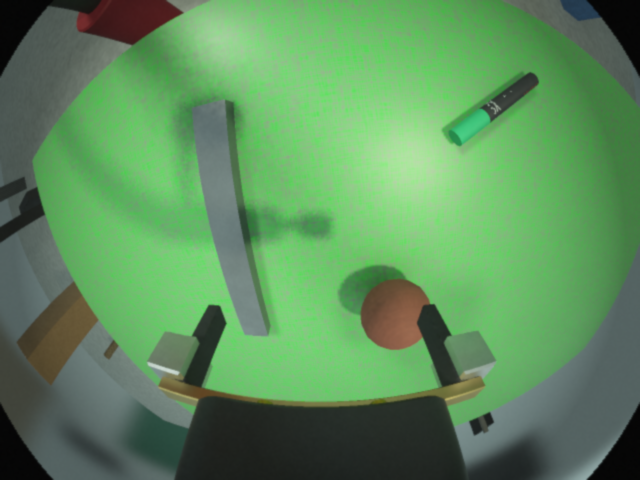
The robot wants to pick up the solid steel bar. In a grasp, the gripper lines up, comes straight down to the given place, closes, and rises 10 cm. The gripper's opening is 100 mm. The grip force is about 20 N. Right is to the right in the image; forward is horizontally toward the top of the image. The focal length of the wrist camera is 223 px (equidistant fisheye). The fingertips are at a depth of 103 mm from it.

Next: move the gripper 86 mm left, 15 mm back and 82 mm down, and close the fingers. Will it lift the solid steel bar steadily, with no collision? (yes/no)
no
